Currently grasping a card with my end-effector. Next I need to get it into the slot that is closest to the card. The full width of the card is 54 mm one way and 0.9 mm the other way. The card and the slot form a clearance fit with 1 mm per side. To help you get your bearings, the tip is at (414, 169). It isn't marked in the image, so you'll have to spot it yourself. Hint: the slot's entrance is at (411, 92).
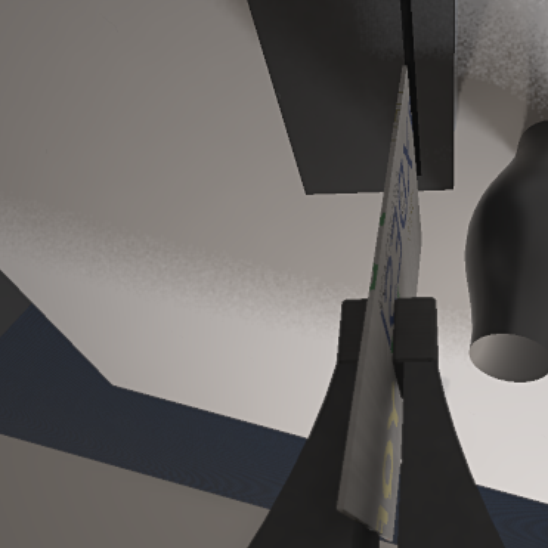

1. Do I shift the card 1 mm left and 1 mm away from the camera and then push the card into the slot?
Not yet. That move goes the wrong way. Tilt the card's tail end 4 degrees right and 9 degrees towards the camera, pivoting on its tip. Move the card 1 mm left and 1 mm towards the camera. Then slide it straight in.
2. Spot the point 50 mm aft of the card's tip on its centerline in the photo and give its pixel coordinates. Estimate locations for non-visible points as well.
(393, 346)
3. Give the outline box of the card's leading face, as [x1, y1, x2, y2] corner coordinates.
[403, 72, 421, 235]
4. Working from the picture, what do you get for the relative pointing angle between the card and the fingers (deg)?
5 degrees
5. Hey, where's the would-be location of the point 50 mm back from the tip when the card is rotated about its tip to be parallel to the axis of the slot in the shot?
(411, 326)
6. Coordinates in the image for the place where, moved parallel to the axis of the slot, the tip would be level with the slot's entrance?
(415, 96)
